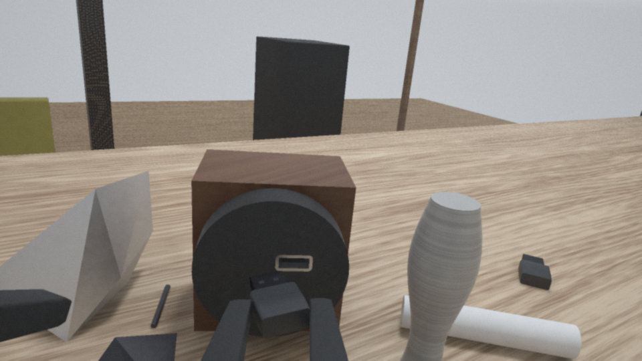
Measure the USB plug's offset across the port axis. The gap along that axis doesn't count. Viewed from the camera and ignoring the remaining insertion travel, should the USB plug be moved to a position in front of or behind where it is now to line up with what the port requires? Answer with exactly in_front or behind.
in_front

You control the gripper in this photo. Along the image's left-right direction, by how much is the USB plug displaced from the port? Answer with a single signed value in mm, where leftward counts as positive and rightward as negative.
+11 mm

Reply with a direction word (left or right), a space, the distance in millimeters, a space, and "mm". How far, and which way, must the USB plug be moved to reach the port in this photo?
right 11 mm

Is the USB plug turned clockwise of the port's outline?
No.

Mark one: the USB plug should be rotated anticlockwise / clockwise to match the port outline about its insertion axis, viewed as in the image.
clockwise

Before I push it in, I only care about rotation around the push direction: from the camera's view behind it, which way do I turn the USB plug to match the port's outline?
Clockwise

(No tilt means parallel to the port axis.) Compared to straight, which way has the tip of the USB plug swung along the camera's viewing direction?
Away from the camera

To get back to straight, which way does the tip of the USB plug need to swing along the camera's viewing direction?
Toward the camera

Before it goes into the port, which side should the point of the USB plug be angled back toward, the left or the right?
It should be angled back toward the right.

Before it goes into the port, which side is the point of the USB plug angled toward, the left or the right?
It's angled toward the left.

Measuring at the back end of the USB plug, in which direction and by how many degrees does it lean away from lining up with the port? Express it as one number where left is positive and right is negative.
-14°
